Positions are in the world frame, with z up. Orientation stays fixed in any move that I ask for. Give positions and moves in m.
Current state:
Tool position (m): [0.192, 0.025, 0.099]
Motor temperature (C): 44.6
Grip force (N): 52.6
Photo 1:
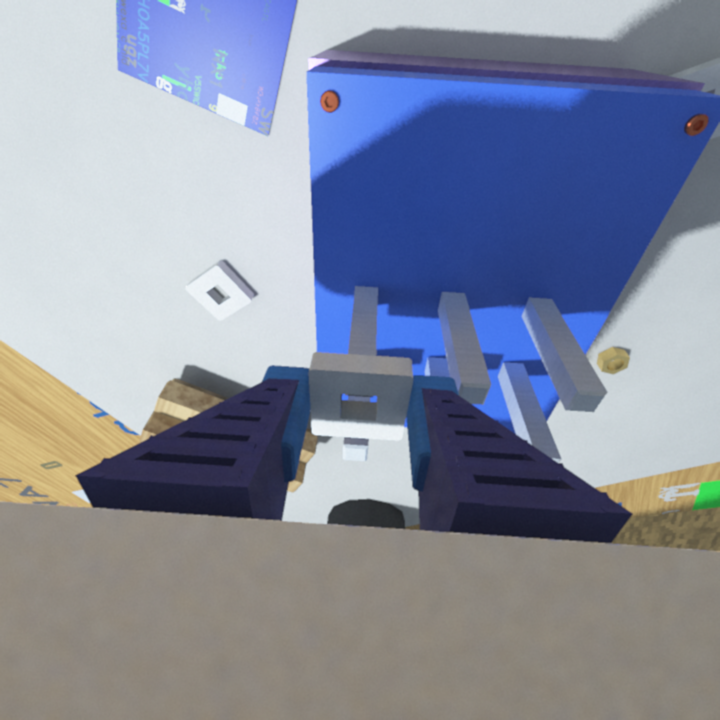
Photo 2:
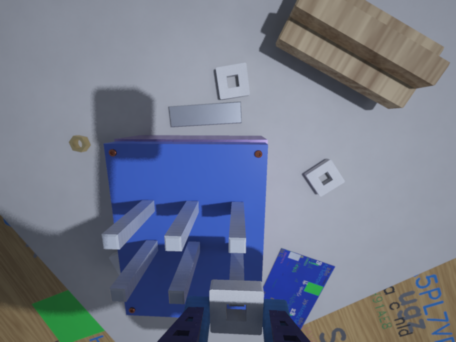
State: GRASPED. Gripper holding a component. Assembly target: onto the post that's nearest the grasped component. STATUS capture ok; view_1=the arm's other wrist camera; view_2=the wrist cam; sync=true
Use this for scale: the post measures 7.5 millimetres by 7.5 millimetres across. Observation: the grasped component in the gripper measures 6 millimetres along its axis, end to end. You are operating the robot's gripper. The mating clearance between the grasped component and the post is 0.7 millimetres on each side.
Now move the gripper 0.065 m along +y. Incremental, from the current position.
[0.000, 0.065, 0.000]
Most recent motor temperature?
44.6 C
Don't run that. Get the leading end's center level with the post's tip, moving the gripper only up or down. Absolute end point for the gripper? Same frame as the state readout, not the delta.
[0.192, 0.025, 0.099]
